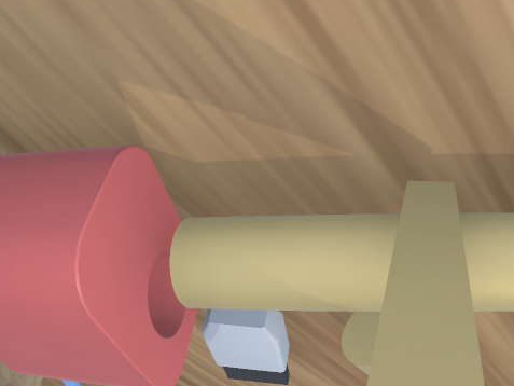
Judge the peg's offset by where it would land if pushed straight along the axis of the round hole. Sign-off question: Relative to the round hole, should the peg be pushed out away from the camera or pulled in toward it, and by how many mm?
Out away from the camera, 1 mm

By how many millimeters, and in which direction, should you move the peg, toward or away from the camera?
1 mm away from the camera

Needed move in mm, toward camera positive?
-1 mm

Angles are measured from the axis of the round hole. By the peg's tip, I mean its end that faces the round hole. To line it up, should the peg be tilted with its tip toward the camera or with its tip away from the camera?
Tilt it 2° with its tip toward the camera.

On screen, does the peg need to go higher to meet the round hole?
No

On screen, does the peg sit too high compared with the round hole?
Yes

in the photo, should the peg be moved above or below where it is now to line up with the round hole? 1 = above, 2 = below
2
